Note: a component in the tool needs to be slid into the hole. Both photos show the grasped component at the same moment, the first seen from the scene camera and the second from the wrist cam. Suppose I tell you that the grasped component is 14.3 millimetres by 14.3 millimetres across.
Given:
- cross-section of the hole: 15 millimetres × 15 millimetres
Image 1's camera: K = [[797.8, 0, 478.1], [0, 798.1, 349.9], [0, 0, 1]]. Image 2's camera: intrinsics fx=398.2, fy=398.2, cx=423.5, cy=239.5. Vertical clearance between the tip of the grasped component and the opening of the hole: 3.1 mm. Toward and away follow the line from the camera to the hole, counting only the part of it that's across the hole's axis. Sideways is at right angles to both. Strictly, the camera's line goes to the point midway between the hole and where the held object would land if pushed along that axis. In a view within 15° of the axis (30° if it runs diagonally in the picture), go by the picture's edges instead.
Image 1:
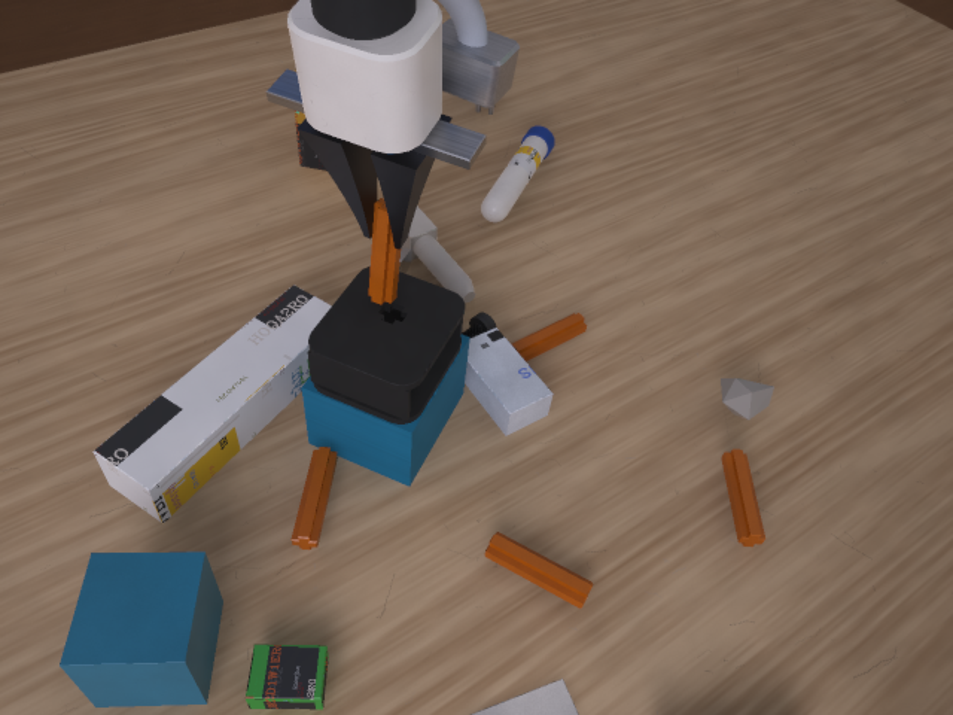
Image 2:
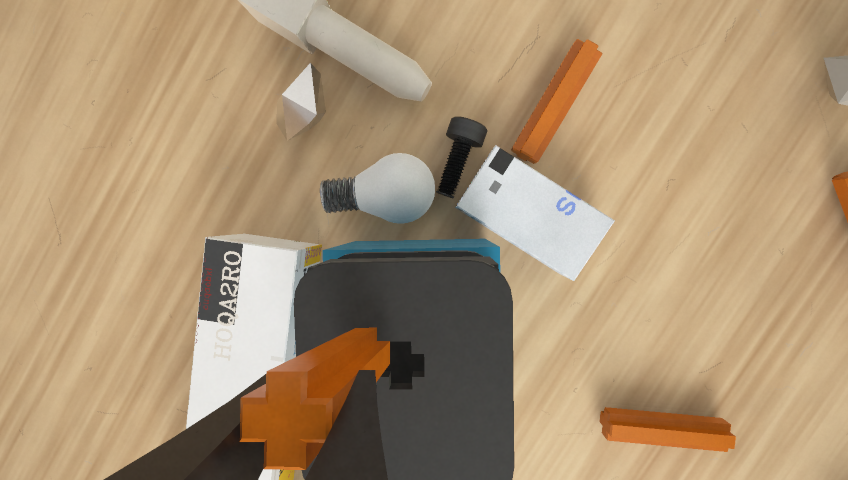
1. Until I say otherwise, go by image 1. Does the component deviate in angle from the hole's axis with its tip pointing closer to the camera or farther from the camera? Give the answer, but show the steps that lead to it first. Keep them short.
If it were straight, the component would be seen about 45° from end-on
It's seen about 53° from end-on
Its back end leans 53 - 45 = 8° farther from the camera, so its tip points closer to the camera
So: Closer
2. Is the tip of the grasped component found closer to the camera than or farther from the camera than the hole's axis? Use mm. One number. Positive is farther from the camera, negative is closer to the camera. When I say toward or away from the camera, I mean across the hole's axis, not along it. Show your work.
Image 1: tip at (382,297), hole at (392,313)
Image 2: tip at (366,351), hole at (400,365)
Let g be the gap along the axis, d the offset away from image 1's camera, and s the offset to the right in image 1
s ≈ -5.9 mm
In image 1 it looks 8.8 mm out along the axis: 0.69 g + 0.73 d + 0.01 s = 8.8
In image 2 it looks -1.0 mm out along the axis: 0.37 g - 0.65 d - 0.66 s = -1.0
Solving: g = 3.0 mm, d = 9.3 mm
So: 9.3
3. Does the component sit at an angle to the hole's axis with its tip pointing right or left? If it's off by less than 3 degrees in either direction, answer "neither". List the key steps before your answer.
Tip at (382,297)
50 mm back along its center line: (388,221)
If it were straight, that would be at (382,229)
The difference has a component of 6.6 px right
At about 1.94 px/mm, that's 6.6 / 1.94 = 3.4 mm
Its back end leans asin(3.4 / 50) = 4° that way, so its tip points left
So: Left
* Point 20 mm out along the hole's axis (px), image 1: (393,287)
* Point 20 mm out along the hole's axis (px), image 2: (391,394)
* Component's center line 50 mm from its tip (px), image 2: (308,400)
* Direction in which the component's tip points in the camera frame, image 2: [0.06, 0.11, 0.99]
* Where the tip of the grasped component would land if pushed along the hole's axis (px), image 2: (368,348)
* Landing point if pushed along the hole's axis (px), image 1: (382,301)
